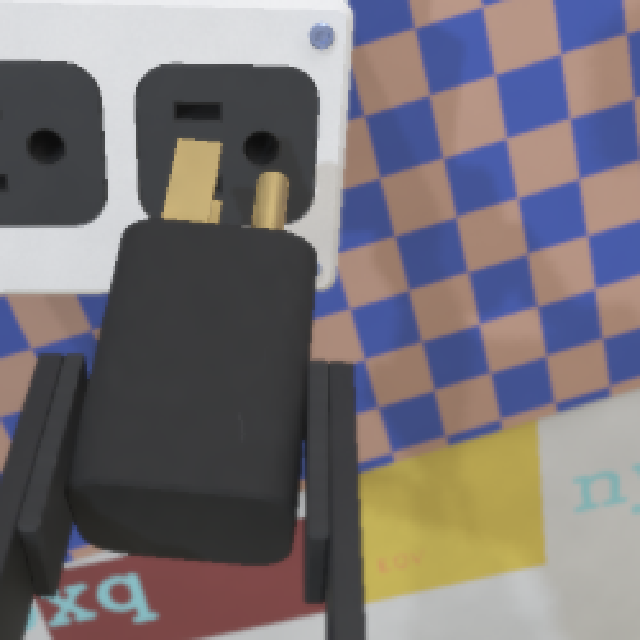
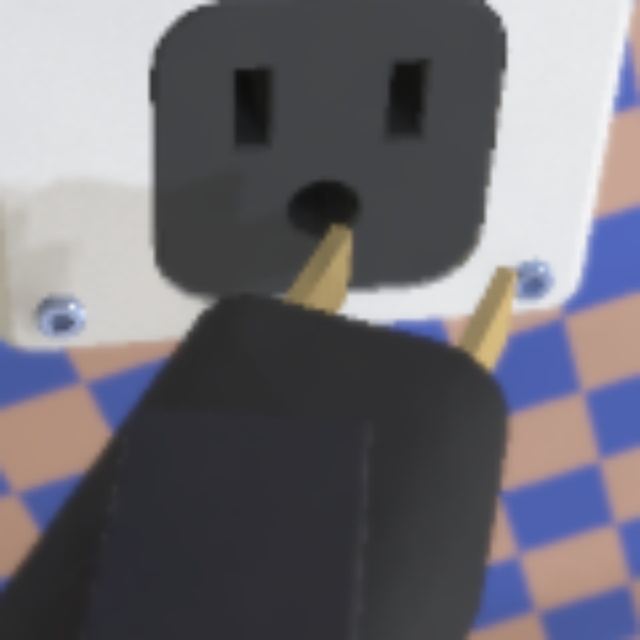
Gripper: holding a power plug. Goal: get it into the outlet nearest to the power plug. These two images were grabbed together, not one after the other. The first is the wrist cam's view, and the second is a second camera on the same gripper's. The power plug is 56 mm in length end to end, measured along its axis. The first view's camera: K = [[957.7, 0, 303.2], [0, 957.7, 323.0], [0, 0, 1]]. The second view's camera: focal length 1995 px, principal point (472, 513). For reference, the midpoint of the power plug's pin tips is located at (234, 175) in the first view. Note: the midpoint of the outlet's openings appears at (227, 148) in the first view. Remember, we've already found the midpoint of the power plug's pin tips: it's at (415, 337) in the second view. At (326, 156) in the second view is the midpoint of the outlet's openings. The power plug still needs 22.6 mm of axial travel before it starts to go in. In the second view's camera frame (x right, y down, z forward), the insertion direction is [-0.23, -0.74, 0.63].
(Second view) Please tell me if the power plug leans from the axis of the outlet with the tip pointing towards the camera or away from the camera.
Away
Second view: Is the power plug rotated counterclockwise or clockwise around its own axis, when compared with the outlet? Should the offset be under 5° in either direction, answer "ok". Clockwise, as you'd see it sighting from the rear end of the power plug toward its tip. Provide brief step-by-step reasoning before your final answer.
Across its tip, its midline runs from (327, 315) to (504, 360)
Matched to the outlet, that would run from (327, 315) to (504, 359)
So it's rolled about 1° clockwise
=> ok
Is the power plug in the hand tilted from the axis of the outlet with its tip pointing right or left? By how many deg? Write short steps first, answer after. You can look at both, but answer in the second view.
Tip at (415, 337)
10 mm back along its center line: (376, 408)
If it were straight, that would be at (443, 430)
The difference has a component of 58.1 px left
At about 13.71 px/mm, that's 58.1 / 13.71 = 4.2 mm
Its rear end leans asin(4.2 / 10) = 25° that way, so its tip points right
=> 25° right
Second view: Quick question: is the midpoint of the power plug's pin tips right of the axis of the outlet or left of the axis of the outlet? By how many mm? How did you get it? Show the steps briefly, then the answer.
Tip at (415, 337), outlet at (326, 156)
Gap along the axis ≈ 22.6 mm
Pushed straight in, it lands at (359, 152)
Its miss has a component of 32.0 px right
Scale that way ≈ 11.98 px/mm
Offset = 32.0 / 11.98 = 2.7 mm
=> 2.7 mm right
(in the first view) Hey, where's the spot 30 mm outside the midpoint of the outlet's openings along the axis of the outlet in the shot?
(238, 210)
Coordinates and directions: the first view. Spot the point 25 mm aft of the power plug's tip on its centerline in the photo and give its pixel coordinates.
(214, 311)
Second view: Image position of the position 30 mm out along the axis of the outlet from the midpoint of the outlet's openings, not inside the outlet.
(399, 410)
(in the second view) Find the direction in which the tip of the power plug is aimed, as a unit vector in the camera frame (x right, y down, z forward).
[0.26, -0.58, 0.77]
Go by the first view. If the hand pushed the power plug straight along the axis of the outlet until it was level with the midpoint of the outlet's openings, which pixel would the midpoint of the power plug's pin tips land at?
(227, 133)
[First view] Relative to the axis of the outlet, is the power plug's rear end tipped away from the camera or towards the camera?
Away
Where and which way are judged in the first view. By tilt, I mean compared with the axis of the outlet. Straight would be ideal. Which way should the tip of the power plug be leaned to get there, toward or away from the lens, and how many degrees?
Away from the lens, 28°
